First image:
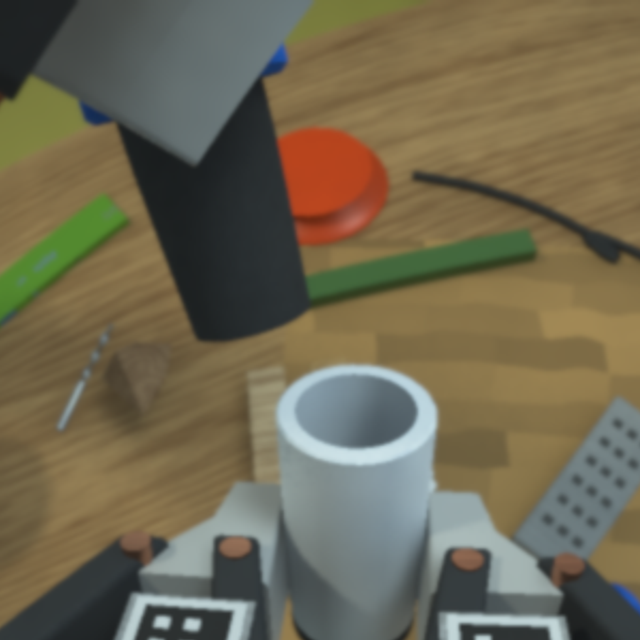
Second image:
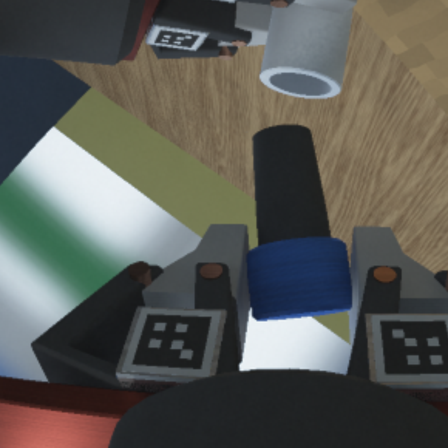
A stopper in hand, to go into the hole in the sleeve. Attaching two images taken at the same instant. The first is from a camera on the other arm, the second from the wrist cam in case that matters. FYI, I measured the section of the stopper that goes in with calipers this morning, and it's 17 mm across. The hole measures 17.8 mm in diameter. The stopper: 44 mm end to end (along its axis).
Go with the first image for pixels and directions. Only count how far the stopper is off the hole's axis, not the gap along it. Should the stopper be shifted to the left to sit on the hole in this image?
No

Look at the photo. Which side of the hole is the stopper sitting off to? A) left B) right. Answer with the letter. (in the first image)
A

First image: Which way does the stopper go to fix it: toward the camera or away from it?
Away from the camera, 5.9 mm.

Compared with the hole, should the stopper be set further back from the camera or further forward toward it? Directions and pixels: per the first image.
Further back

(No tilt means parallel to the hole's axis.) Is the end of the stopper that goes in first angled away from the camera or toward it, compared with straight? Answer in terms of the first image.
toward

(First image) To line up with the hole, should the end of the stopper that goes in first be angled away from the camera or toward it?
away

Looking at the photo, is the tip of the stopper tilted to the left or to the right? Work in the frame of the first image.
To the right.

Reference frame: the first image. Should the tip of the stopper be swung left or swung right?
It should be swung left.

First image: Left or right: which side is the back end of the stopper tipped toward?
Left
